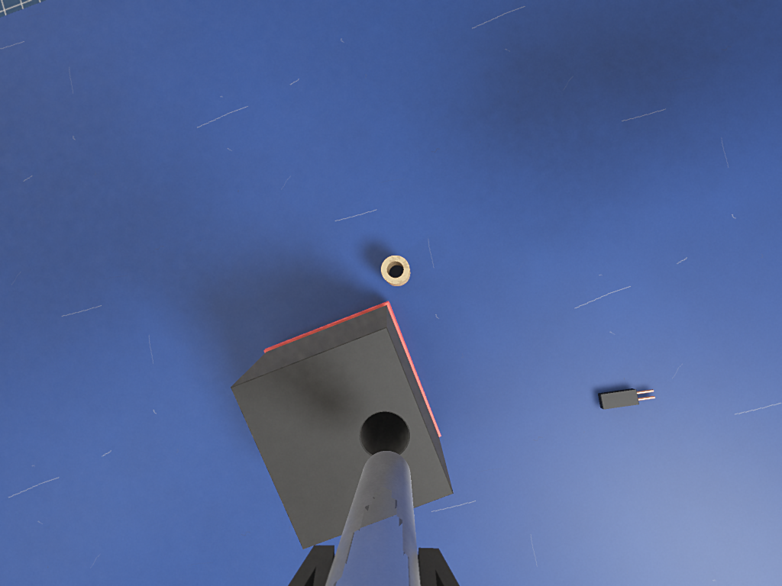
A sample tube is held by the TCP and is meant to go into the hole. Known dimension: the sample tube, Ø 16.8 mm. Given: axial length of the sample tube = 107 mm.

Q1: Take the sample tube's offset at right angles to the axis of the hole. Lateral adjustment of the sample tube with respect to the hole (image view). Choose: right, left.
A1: Left
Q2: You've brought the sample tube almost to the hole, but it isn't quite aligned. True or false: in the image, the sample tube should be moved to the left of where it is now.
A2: True
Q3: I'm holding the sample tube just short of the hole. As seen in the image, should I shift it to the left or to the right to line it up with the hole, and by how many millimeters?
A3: To the left, 1 mm
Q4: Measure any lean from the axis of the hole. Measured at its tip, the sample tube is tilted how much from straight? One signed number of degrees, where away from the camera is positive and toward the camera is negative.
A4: +14°
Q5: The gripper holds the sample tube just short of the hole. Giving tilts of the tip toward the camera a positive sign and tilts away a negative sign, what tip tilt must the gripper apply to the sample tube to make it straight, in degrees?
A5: +14°
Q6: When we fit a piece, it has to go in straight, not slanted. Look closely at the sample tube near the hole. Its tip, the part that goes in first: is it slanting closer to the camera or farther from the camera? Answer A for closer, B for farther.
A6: B
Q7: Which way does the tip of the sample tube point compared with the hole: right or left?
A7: Right
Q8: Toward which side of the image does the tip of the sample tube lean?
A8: Right
